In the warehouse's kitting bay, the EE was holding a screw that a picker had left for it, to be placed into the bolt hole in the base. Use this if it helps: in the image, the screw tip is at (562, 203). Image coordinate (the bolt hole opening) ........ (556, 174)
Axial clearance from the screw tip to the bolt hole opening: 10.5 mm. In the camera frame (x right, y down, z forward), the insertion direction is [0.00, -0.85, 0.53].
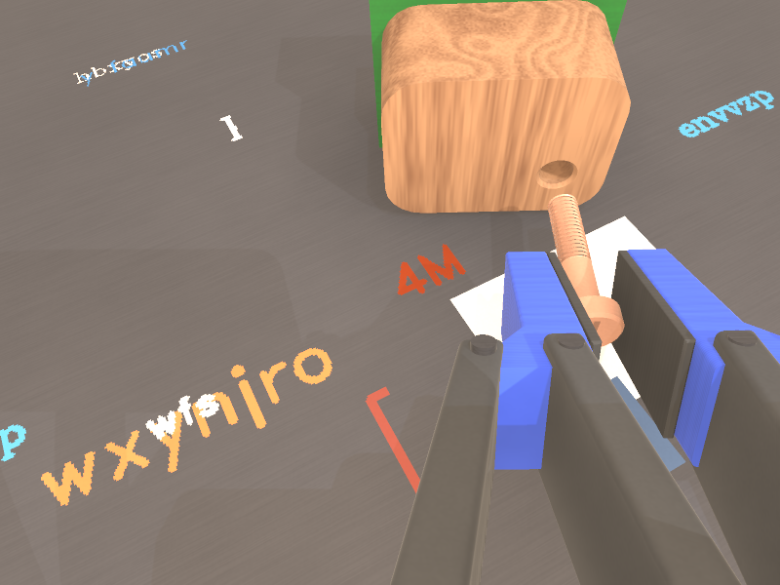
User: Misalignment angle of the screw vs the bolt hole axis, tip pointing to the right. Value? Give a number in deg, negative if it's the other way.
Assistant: -1
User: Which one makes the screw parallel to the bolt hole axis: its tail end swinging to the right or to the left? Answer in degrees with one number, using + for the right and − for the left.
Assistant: -1
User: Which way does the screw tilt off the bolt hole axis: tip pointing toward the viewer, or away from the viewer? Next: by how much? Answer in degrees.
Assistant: away, 4 degrees
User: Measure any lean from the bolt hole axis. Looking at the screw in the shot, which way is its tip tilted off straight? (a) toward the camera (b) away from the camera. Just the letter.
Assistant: b
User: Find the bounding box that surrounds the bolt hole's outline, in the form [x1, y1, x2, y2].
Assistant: [539, 163, 573, 186]
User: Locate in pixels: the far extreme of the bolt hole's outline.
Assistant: (558, 185)
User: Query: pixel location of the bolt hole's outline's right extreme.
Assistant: (573, 170)
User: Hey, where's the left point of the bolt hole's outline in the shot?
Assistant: (539, 178)
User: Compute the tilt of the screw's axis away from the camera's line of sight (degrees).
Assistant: 47 degrees
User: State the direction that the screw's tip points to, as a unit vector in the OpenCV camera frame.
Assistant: [0.00, -0.80, 0.60]
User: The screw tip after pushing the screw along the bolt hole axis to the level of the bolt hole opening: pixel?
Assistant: (556, 175)
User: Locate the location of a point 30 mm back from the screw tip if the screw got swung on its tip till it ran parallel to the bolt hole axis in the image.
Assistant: (579, 296)
